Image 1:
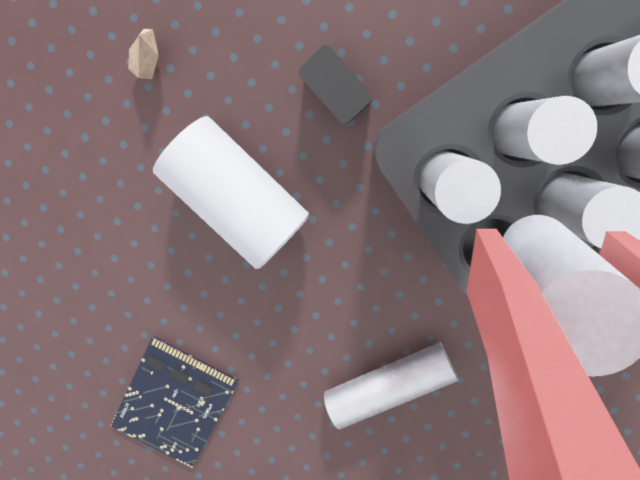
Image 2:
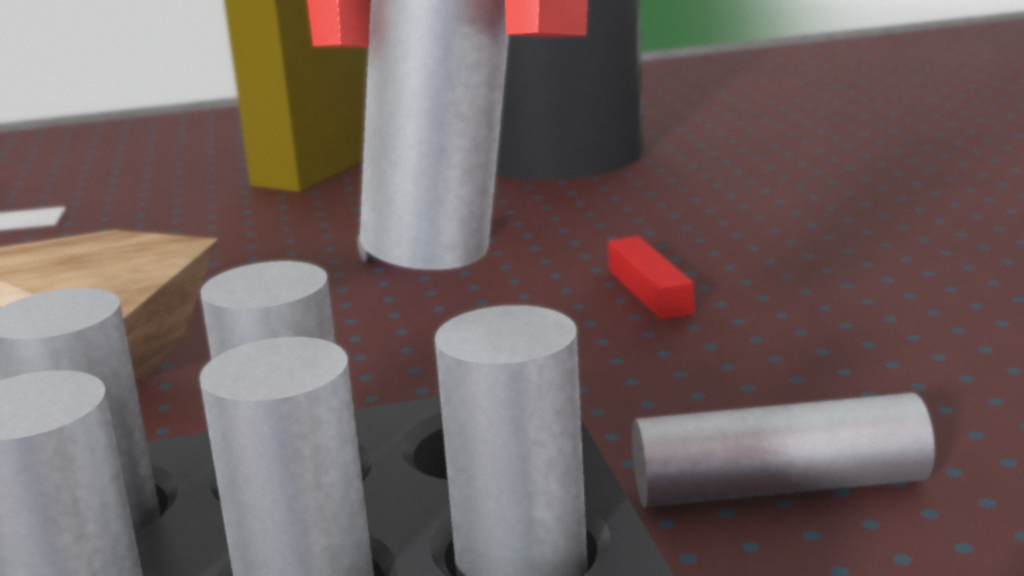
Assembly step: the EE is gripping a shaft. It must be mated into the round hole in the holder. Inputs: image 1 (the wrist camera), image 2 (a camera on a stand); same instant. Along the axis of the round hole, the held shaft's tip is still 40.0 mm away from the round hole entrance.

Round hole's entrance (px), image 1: (494, 249)
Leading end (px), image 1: (536, 247)
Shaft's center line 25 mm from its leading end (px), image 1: (551, 269)
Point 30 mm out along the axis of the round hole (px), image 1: (518, 271)
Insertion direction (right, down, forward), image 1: [0.09, -0.21, 0.97]
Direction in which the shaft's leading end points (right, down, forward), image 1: [0.26, -0.19, 0.95]
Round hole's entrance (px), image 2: (478, 440)
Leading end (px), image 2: (424, 240)
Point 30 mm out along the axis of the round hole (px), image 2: (465, 277)
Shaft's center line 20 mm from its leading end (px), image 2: (433, 116)
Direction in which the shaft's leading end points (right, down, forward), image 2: [-0.10, 0.89, 0.45]
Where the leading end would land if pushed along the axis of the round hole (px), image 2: (445, 469)
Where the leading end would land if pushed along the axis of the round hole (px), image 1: (500, 222)

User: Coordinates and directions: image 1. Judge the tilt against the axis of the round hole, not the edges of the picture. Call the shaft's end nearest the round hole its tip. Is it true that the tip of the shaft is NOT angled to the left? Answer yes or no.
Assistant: yes

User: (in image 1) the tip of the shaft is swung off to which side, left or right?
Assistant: right

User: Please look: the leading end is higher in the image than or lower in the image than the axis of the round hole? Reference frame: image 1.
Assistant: Higher

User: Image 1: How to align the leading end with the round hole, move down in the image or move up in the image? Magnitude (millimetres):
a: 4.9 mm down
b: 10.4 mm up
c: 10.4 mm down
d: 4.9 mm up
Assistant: c

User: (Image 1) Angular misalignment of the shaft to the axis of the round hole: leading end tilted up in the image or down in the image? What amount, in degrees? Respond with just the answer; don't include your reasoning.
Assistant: Down, 1.0°

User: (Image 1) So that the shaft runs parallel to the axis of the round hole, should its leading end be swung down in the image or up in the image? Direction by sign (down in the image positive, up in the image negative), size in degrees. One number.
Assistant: -1.0

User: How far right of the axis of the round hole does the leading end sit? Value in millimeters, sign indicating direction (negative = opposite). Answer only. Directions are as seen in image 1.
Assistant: +1.3

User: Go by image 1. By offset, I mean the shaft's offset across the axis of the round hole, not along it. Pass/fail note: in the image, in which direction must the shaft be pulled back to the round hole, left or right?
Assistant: Left
